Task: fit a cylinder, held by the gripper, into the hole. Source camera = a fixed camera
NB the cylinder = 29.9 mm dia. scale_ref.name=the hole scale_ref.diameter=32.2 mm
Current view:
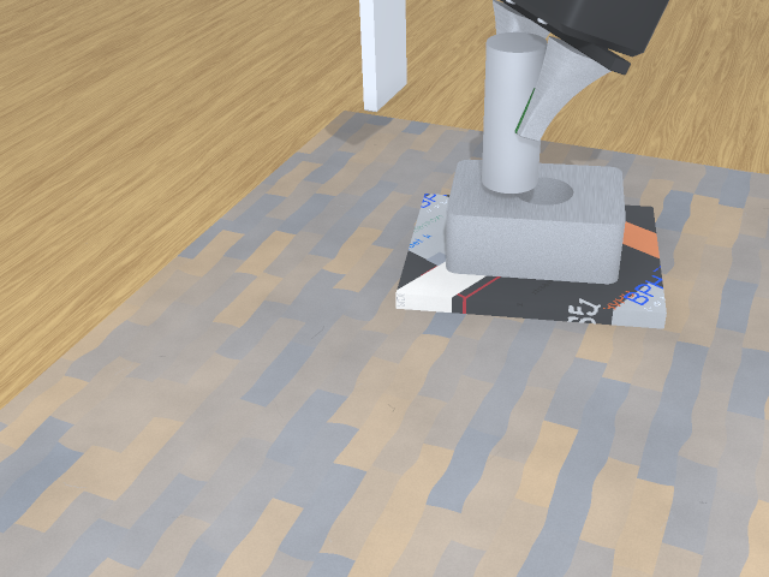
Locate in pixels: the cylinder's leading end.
(509, 180)

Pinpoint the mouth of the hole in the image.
(543, 190)

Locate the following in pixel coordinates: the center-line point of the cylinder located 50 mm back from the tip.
(514, 92)

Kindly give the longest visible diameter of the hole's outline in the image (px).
60 px

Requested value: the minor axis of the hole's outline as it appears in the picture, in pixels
28 px

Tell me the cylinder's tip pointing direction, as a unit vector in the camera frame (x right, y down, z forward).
[0.03, 0.83, 0.56]

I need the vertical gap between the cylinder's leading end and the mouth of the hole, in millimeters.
6.8 mm

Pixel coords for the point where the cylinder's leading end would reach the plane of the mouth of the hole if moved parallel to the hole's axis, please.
(509, 191)

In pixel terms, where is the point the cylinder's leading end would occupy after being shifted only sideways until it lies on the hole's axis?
(544, 179)

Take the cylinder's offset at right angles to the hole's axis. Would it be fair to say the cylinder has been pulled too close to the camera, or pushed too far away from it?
pulled

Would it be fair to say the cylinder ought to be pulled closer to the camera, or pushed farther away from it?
pushed

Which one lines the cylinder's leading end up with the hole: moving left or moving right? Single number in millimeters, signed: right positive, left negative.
18.3

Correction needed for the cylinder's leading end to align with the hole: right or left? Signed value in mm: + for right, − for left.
18.3

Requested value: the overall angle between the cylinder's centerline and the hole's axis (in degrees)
0 deg
